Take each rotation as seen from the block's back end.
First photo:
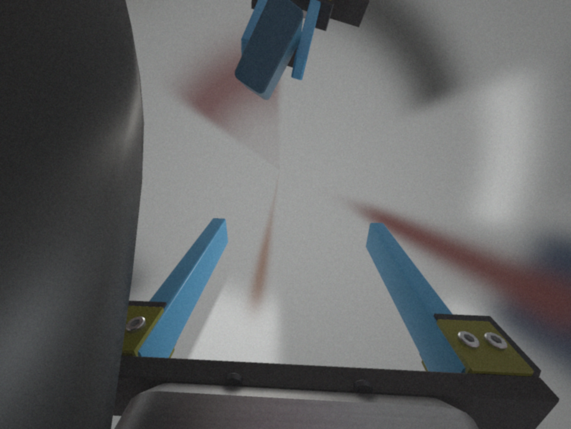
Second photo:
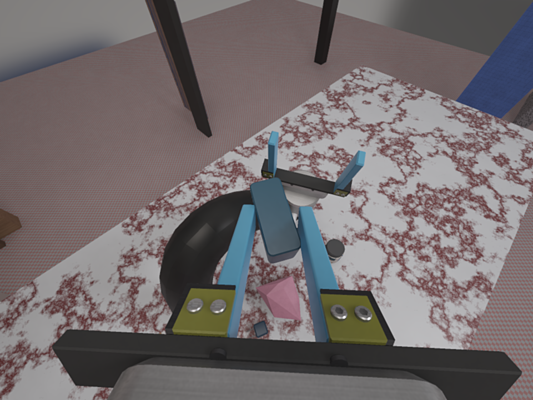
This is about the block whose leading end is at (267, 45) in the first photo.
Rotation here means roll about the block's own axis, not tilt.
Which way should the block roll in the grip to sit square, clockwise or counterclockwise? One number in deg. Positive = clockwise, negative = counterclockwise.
17.5
